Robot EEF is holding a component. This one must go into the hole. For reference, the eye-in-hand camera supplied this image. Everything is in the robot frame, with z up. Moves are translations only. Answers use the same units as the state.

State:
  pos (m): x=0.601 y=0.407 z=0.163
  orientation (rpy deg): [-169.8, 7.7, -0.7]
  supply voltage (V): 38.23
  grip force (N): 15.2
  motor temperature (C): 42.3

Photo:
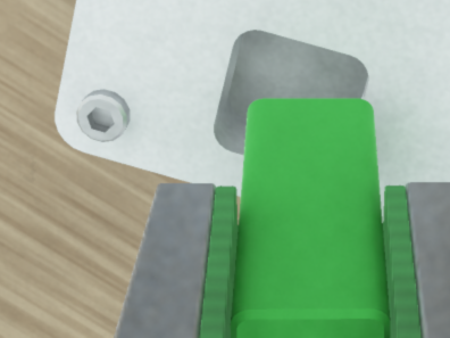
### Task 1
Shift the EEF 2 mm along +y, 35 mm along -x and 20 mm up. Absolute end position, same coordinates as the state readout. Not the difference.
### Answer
x=0.566 y=0.409 z=0.183
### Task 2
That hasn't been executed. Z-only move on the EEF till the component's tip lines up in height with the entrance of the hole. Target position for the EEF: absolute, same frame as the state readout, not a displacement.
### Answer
x=0.601 y=0.407 z=0.160
